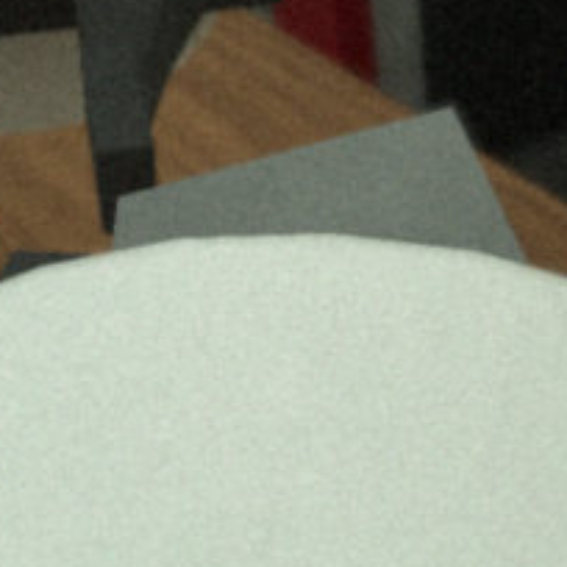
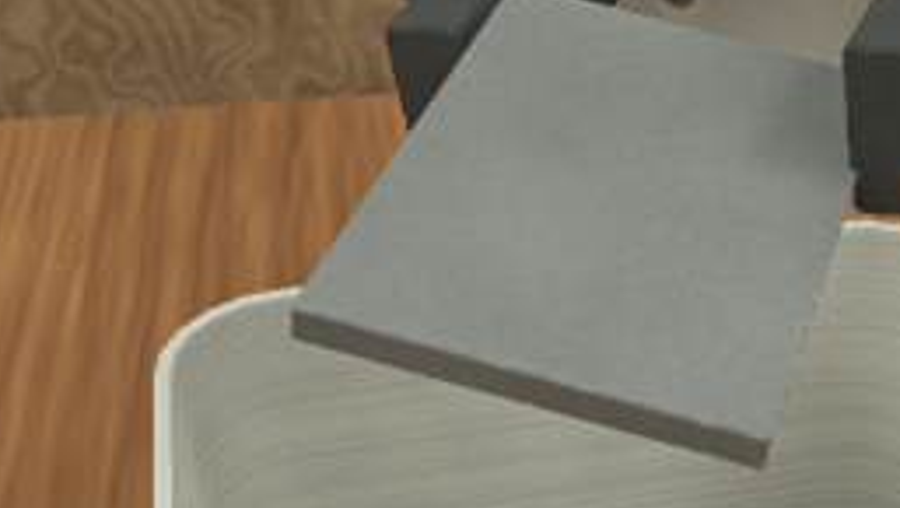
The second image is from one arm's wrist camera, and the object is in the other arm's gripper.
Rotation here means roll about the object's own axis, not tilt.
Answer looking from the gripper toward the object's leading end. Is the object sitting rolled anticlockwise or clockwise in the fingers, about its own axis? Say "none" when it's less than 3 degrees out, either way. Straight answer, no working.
Anticlockwise
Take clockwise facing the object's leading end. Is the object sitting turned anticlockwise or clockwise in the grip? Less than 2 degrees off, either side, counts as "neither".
Clockwise
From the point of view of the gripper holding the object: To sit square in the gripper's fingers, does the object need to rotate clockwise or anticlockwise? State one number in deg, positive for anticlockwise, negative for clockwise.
-16
